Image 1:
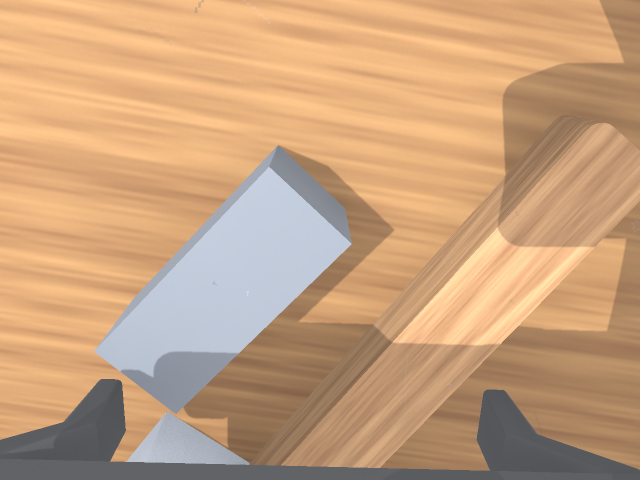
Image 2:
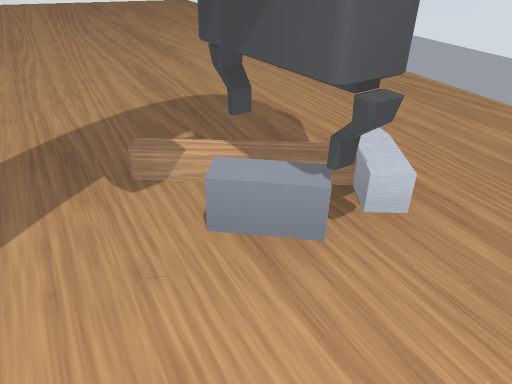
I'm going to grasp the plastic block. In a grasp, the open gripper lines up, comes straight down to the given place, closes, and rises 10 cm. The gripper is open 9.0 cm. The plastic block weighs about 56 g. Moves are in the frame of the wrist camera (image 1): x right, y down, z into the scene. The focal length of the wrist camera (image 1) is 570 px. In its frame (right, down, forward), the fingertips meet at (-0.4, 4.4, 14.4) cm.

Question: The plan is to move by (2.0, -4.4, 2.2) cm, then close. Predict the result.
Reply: A finger hits the plastic block on the way in.

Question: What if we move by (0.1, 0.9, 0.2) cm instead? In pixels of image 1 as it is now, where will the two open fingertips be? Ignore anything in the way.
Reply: (129, 439) and (481, 448)

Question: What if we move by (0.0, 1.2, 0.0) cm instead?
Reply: (124, 456) and (479, 465)
